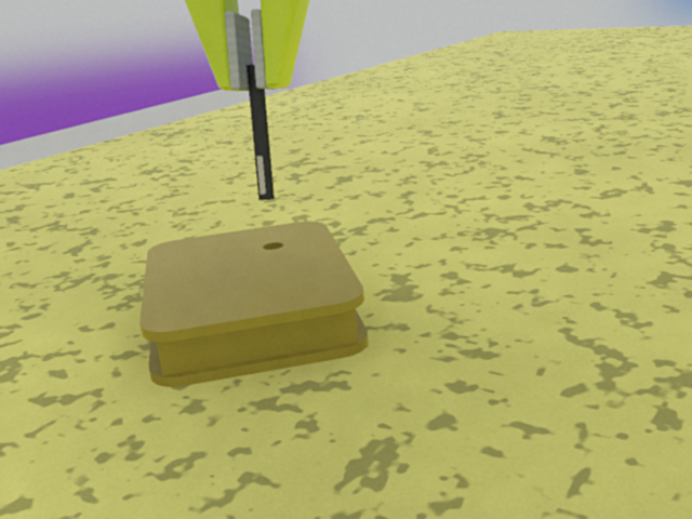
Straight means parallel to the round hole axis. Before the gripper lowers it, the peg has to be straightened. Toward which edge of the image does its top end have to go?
Left
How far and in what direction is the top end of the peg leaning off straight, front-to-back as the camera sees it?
10.5° away from the camera
